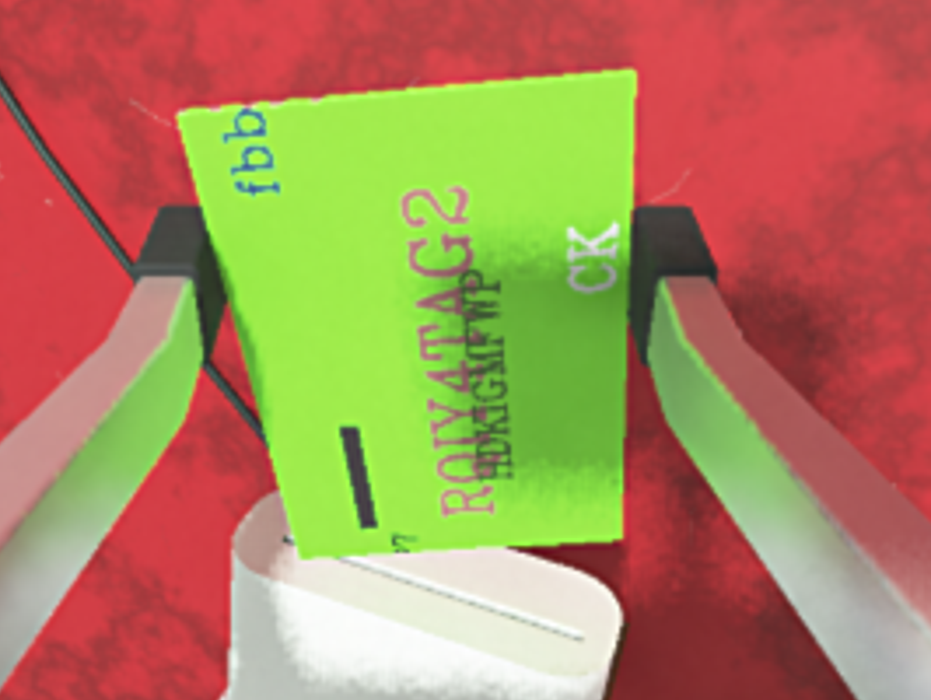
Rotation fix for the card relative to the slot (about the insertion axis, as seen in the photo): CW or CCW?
CW

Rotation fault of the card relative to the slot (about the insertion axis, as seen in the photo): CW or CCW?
CCW

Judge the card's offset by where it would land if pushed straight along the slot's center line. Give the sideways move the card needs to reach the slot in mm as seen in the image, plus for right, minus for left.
-4 mm

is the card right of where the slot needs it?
yes

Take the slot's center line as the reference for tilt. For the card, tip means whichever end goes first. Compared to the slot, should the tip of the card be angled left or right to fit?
Left.

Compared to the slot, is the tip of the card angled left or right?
Right.

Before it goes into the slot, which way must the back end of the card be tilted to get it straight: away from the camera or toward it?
The back end must be tilted 12.4° away from the camera.

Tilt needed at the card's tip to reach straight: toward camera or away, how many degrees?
Toward, 12.4°

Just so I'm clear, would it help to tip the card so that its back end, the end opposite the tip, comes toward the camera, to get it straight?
No
